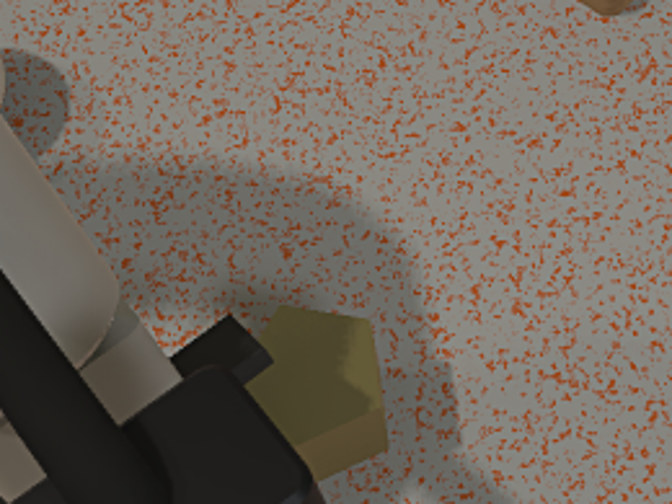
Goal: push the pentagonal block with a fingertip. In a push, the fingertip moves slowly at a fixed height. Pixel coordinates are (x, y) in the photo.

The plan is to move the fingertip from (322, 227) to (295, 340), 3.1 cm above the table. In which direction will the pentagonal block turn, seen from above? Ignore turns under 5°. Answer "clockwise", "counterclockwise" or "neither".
counterclockwise
